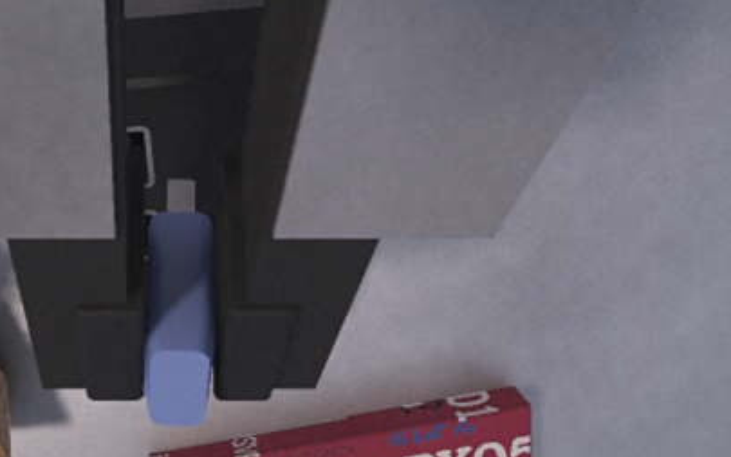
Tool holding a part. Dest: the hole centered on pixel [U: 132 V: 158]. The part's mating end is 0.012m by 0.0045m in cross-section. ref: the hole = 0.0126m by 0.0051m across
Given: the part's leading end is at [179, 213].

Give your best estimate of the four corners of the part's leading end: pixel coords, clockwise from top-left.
[166, 178], [195, 179], [191, 246], [164, 246]

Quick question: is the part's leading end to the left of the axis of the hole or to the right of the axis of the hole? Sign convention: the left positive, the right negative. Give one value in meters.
-0.008

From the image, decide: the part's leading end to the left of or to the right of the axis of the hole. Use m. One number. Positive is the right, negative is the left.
0.008

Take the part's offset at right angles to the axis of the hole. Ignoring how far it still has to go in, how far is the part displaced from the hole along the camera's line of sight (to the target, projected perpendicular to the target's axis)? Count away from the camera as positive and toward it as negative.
-9 mm

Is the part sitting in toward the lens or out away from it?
in

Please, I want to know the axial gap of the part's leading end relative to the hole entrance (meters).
0.021

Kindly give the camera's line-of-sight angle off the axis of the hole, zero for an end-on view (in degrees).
45

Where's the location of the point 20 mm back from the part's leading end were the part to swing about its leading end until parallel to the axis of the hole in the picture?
[182, 318]

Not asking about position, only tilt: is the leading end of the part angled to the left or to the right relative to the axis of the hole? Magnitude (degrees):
2° right

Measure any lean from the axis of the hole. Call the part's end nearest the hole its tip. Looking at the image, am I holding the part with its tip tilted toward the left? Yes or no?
No

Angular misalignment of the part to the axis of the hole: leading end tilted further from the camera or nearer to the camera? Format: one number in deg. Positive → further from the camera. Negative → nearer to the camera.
17

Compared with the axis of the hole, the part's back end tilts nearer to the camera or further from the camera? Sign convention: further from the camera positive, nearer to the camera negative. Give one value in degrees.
-17

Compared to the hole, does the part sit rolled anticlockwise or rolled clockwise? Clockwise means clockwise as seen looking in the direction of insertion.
clockwise

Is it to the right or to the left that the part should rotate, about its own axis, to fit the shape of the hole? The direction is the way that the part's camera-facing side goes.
left

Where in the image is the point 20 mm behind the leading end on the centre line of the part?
[179, 290]

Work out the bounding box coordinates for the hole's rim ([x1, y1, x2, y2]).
[114, 130, 149, 185]
